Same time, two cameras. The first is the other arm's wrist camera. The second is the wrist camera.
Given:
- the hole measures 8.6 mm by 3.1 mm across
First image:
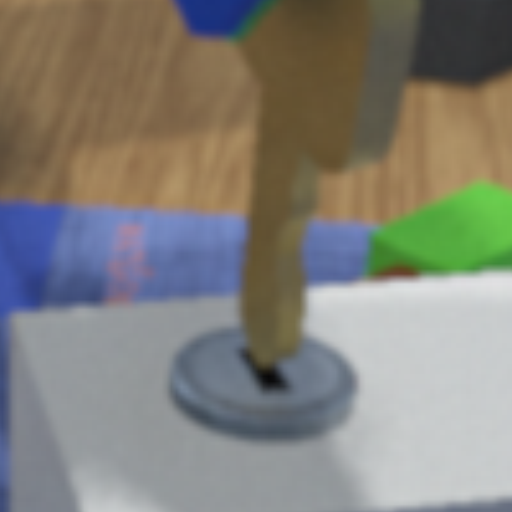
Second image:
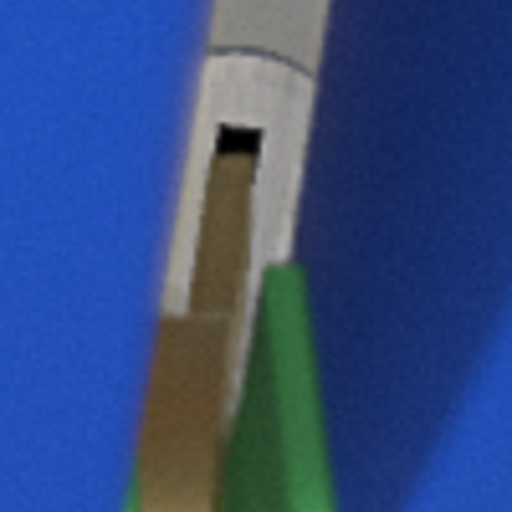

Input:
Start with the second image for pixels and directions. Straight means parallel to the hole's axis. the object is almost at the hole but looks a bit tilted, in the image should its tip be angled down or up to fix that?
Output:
its tip should be angled down.
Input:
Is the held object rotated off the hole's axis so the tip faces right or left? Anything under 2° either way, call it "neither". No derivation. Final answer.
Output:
right
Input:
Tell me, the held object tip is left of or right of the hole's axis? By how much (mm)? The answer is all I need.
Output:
0.0 mm
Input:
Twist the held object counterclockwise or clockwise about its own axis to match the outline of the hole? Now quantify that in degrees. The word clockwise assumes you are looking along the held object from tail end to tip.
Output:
clockwise, 9°
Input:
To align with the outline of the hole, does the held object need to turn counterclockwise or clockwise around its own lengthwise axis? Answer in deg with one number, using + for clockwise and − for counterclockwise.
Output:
9
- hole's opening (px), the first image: (264, 369)
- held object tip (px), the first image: (265, 354)
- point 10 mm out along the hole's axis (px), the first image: (272, 279)
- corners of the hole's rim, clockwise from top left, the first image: (236, 349), (265, 346), (293, 390), (262, 393)
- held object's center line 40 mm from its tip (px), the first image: (306, 41)
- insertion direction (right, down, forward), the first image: [0.00, 0.86, 0.51]
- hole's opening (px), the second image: (230, 192)
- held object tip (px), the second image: (233, 195)
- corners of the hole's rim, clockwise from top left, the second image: (218, 122), (264, 128), (241, 260), (196, 254)
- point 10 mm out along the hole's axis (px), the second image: (248, 209)
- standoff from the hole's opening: 1.8 mm
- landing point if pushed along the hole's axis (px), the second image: (230, 192)
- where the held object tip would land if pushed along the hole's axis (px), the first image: (264, 369)
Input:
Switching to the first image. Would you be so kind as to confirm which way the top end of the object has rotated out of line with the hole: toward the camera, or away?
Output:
Toward
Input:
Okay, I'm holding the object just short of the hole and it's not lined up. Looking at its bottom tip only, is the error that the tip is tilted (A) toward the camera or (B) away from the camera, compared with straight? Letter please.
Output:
B
